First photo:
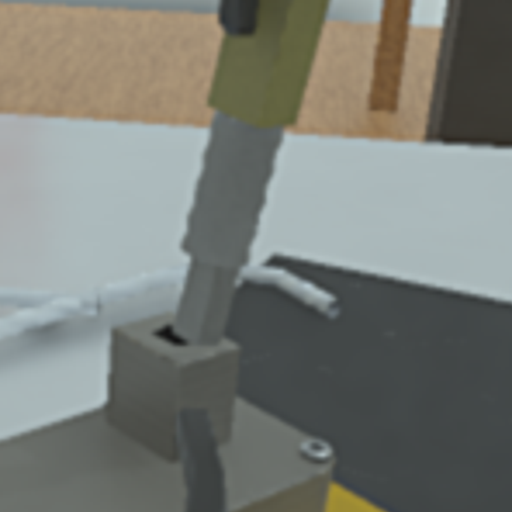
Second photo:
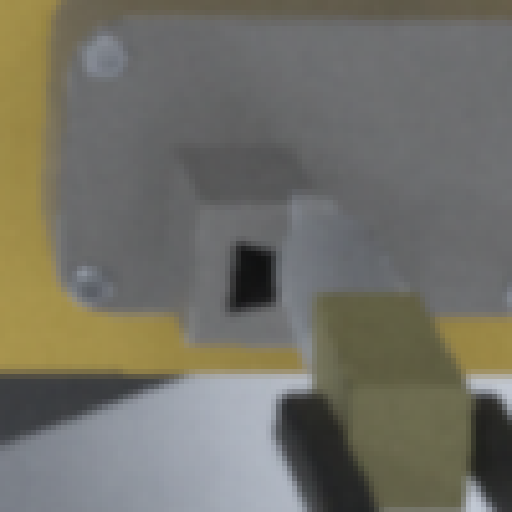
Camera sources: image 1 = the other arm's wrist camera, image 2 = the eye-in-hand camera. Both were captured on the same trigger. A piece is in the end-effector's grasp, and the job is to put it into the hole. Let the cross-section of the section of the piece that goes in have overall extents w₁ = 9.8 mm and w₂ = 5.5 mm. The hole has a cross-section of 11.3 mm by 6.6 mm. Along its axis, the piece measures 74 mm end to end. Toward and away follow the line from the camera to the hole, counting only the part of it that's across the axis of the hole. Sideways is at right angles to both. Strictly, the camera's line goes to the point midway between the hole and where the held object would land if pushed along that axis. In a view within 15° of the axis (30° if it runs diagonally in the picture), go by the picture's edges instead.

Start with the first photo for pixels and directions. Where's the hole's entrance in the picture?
[174, 336]
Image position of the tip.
[193, 336]
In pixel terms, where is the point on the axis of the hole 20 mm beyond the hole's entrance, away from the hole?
[182, 247]
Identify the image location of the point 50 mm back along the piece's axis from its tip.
[255, 96]
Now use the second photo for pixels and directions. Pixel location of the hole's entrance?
[255, 278]
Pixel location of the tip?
[311, 223]
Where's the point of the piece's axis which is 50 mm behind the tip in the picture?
[369, 359]
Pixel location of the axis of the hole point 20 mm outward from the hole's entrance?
[286, 344]
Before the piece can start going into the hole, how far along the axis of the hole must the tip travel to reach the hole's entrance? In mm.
5.3 mm
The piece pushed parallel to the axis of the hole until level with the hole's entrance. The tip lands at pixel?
[302, 208]
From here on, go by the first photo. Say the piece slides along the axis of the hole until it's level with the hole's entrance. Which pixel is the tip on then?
[191, 360]
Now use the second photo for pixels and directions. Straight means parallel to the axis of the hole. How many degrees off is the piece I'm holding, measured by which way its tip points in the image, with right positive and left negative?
2°
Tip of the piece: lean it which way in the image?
Left
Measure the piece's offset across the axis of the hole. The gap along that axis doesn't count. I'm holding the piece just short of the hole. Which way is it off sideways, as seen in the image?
Right.
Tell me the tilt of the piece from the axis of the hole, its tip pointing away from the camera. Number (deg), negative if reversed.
8
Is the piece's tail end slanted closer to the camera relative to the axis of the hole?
yes
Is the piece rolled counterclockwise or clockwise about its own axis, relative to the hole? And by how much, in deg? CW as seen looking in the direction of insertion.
counterclockwise, 4 degrees
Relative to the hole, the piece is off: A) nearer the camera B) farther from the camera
A
